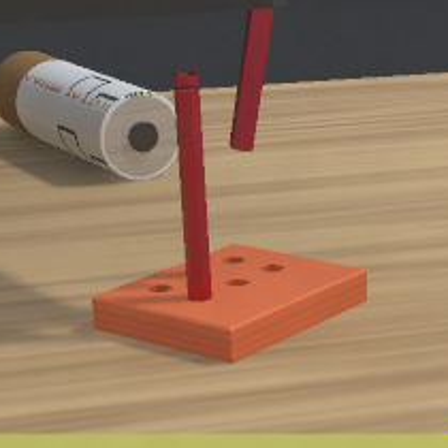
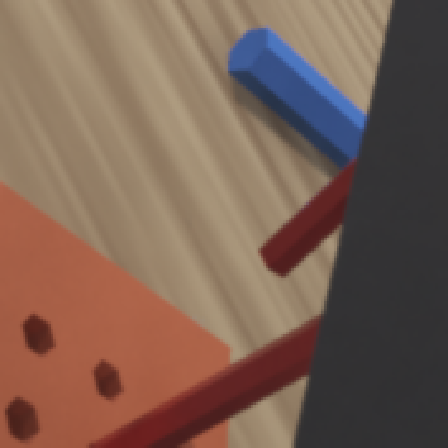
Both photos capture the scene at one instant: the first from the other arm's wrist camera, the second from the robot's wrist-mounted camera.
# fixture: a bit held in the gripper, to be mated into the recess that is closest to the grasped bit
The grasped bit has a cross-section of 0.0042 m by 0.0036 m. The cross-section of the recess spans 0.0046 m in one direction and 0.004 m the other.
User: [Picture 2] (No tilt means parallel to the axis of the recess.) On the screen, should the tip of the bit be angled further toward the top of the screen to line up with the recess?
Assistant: Yes
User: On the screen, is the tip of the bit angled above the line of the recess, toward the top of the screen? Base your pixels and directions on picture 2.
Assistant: No
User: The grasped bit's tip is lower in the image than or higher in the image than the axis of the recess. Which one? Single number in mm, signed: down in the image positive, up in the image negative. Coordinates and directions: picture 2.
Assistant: -2
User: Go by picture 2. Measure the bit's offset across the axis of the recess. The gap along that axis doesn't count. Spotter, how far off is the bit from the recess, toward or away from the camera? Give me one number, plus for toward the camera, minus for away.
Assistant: +1 mm
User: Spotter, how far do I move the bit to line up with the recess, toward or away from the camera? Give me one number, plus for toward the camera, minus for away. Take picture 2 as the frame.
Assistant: -1 mm
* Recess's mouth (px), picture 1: (237, 282)
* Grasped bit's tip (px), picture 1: (240, 149)
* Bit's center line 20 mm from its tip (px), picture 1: (257, 31)
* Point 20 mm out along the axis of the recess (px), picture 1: (231, 170)
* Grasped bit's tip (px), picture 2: (272, 261)
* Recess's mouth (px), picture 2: (108, 381)
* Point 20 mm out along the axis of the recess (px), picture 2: (258, 293)
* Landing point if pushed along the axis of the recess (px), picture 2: (95, 366)
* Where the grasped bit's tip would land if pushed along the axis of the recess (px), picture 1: (247, 280)
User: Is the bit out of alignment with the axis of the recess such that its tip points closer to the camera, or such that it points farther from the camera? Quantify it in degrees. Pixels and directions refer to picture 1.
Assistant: Closer, 1°
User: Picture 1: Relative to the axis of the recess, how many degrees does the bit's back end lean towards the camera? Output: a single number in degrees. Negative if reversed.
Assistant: -1
